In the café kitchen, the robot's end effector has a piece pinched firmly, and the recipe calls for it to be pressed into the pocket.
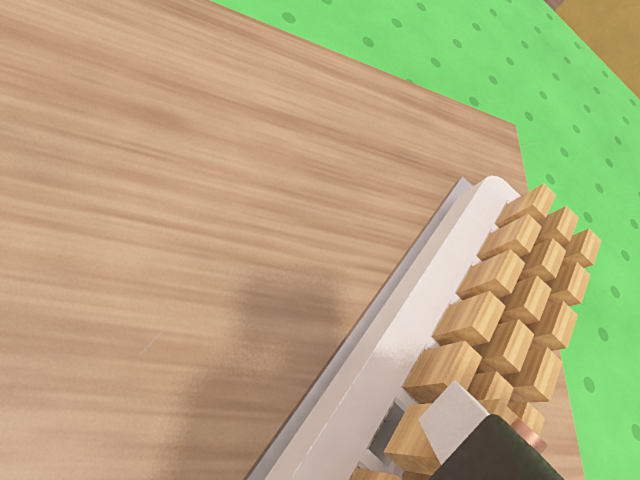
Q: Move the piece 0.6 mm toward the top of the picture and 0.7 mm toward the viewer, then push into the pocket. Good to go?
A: Yes. It's already straight, so go ahead.

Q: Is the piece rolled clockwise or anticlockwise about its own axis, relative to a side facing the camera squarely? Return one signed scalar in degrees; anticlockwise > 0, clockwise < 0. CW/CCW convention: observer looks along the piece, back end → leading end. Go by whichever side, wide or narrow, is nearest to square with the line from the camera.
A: -35.6
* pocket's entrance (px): (393, 433)
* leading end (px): (405, 436)
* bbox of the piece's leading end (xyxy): [383, 404, 426, 470]
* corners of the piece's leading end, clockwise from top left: (408, 404), (426, 421), (402, 470), (383, 452)
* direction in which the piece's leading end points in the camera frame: [-0.40, 0.37, 0.84]
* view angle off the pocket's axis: 32.7°
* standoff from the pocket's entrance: 5.8 mm
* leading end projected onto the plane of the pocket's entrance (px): (395, 435)
